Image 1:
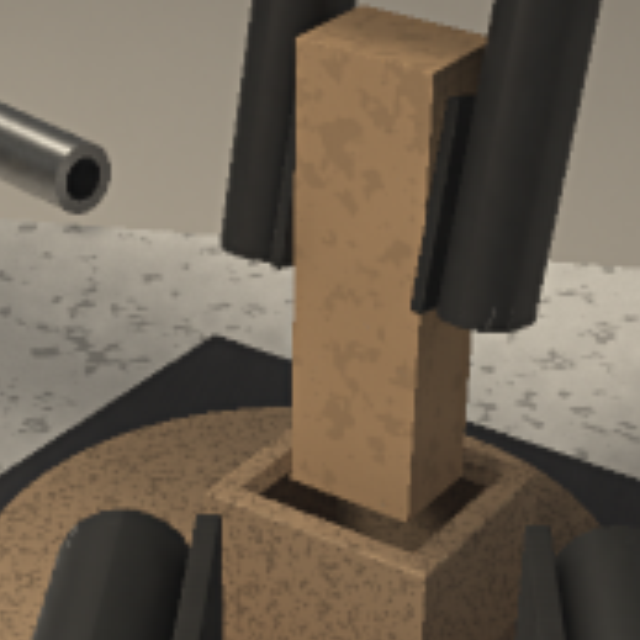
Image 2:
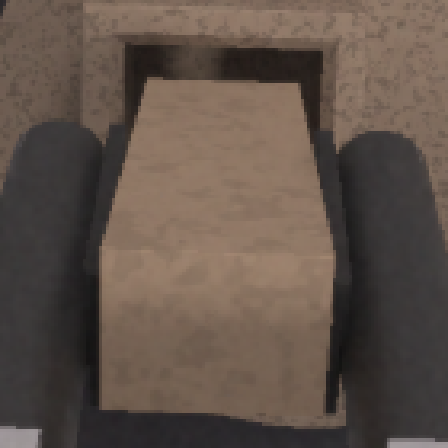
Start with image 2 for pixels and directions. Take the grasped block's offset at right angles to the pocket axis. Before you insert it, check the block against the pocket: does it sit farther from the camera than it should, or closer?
Farther
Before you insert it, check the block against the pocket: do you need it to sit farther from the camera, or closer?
Closer
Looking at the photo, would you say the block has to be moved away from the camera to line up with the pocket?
No
